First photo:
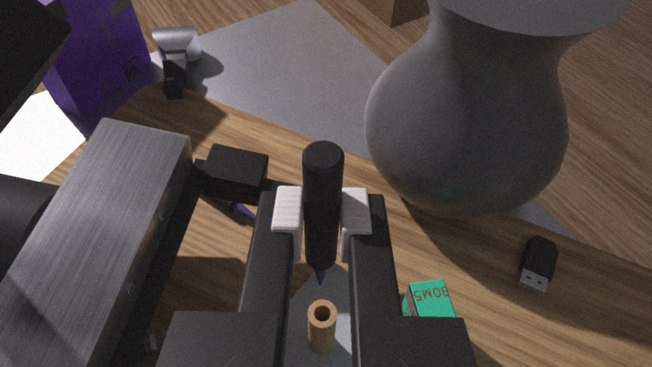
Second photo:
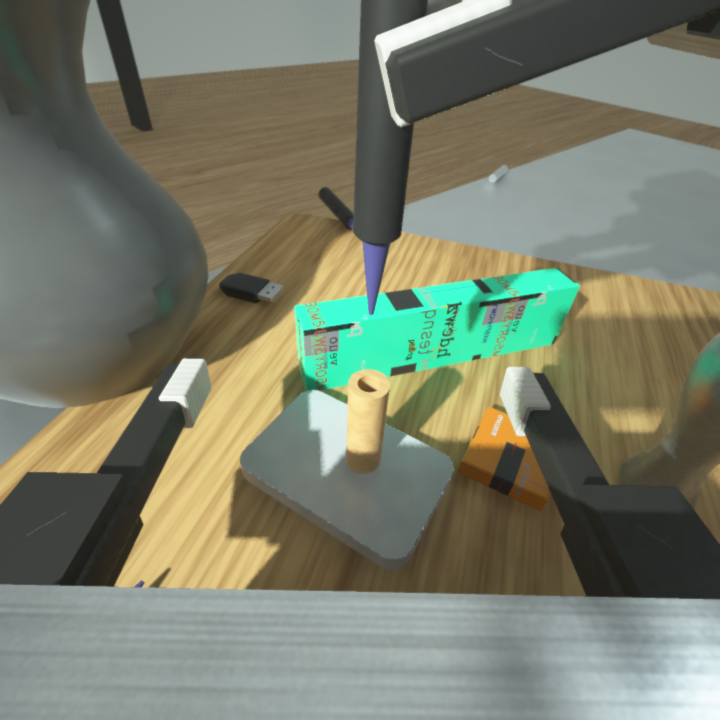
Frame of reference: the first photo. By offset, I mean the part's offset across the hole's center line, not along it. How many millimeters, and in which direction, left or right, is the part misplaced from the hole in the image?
1.3 mm, left
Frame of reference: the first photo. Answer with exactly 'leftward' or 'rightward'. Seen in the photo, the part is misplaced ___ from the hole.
leftward
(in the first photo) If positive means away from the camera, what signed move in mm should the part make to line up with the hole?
-1.3 mm
